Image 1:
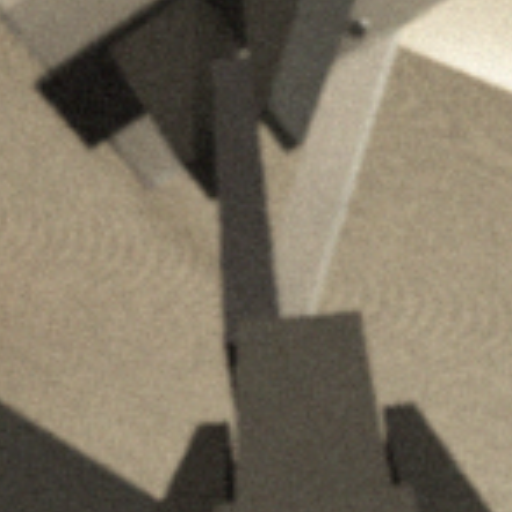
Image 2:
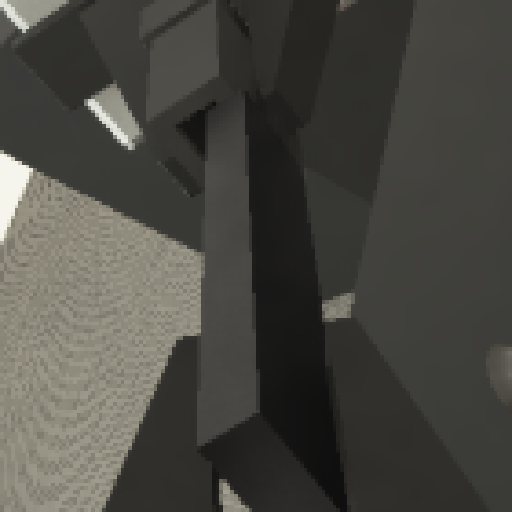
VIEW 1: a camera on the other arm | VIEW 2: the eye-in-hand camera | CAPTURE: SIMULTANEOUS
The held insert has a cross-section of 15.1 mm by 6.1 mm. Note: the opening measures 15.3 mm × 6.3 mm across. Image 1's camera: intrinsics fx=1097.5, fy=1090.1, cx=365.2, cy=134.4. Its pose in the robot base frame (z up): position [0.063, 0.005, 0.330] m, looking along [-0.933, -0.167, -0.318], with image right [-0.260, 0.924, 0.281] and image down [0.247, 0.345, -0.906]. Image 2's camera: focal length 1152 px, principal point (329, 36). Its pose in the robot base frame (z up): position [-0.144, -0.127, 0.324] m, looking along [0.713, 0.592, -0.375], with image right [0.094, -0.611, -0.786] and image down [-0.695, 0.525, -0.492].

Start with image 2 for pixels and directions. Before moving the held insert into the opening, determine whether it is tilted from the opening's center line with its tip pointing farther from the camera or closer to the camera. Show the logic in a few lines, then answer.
If it were straight, the held insert would be seen about 30° from end-on
It's seen about 24° from end-on
Its rear end leans 30 - 24 = 6° closer to the camera, so its tip points farther from the camera
Final answer: farther
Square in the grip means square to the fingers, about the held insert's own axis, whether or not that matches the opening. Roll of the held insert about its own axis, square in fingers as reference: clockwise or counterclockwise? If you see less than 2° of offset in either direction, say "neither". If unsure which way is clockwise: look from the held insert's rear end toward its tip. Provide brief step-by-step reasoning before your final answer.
Across its tip, its midline runs from (237, 151) to (273, 129)
Square in the fingers, that would run from (233, 142) to (276, 138)
So it's rolled about 28° counterclockwise
Final answer: counterclockwise
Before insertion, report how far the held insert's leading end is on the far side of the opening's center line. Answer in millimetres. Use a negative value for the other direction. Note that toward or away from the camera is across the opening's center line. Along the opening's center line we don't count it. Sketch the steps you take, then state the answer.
Image 2: tip at (255, 140), opening at (227, 152)
Image 1: tip at (260, 393), opening at (305, 400)
Let g be the gap along the axis, d the offset away from image 2's camera, and s the offset to the right in image 2
s ≈ 4.1 mm
In image 2 it looks -1.5 mm out along the axis: 0.5 g + 0.86 d - 0.02 s = -1.5
In image 1 it looks 1.2 mm out along the axis: 0.61 g - 0.67 d - 0.41 s = 1.2
Solving: g = 1.8 mm, d = -2.7 mm
Final answer: -2.7
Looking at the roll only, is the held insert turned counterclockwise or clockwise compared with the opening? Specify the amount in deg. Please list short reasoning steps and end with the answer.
Across its tip, its midline runs from (237, 151) to (273, 129)
Matched to the opening, that would run from (237, 152) to (272, 128)
So it's rolled about 2° clockwise
Final answer: clockwise, 2°
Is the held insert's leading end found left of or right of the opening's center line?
right
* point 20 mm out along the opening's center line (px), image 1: (297, 299)
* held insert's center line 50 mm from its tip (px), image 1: (242, 163)
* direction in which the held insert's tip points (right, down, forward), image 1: [0.14, 0.48, -0.87]
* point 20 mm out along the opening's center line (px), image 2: (232, 231)
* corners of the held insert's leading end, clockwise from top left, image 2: (207, 111), (243, 88), (301, 169), (266, 190)
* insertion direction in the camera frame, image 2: [-0.11, -0.41, 0.90]
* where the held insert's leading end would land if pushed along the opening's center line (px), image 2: (254, 134)
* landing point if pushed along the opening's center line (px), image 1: (260, 403)
